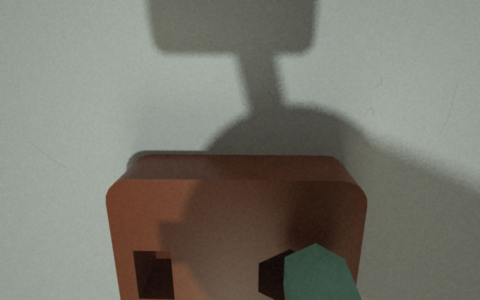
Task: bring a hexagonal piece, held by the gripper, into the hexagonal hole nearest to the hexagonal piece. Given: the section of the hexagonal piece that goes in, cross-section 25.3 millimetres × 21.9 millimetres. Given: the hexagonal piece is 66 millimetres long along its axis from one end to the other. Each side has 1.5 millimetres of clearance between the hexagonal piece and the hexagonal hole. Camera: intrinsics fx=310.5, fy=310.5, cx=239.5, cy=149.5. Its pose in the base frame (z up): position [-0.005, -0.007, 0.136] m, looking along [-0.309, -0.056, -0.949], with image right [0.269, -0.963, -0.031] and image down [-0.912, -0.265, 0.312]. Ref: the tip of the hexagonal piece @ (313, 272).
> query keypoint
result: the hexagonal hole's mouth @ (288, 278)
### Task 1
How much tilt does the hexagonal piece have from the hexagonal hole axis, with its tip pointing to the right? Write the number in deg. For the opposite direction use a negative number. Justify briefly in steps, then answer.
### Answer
Tip at (313, 272)
10 mm back along its center line: (318, 291)
If it were straight, that would be at (319, 292)
The difference has a component of 0.6 px to the left
At about 2.94 px/mm, that's 0.6 / 2.94 = 0.2 mm
Its tail end leans asin(0.2 / 10) = 1° that way, so its tip points to the right
Answer: 1
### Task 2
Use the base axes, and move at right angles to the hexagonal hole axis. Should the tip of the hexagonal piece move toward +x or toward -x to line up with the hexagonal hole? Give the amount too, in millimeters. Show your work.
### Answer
Move to the right ≈ -10.1 mm, along [0.49, -0.87, 0.00]
Move away from the viewer ≈ 9.3 mm, along [-0.87, -0.49, 0.00]
x: -10.1 × 0.49 + 9.3 × -0.87 = -13.0 mm
Answer: -x, 13.0 mm
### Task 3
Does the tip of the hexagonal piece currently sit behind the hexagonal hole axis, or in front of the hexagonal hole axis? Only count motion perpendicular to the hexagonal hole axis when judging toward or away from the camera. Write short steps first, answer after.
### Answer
Tip at (313, 272), hexagonal hole at (288, 278)
Gap along the axis ≈ 9.7 mm
Pushed straight in, it lands at (308, 255)
Its miss has a component of 18.9 px toward the viewer
Scale that way ≈ 2.03 px/mm
Offset = 18.9 / 2.03 = 9.3 mm
Answer: In front
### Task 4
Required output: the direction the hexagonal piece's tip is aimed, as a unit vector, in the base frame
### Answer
[0.01, -0.02, -1.00]
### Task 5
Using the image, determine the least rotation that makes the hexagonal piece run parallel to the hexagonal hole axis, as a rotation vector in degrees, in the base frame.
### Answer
[1, 0, 0]
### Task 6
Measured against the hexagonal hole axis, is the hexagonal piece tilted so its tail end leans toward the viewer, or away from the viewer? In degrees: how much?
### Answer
0°
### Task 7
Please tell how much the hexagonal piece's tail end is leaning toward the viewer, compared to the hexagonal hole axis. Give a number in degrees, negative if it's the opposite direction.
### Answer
0
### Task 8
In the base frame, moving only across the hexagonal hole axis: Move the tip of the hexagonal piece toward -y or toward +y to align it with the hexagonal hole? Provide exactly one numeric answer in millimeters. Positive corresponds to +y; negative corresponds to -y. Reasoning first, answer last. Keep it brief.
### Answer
Move to the right ≈ -10.1 mm, along [0.49, -0.87, 0.00]
Move away from the viewer ≈ 9.3 mm, along [-0.87, -0.49, 0.00]
y: -10.1 × -0.87 + 9.3 × -0.49 = 4.2 mm
Answer: 4.2
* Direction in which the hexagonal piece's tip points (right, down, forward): [0.05, -0.31, 0.95]
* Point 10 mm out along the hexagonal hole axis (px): (291, 296)
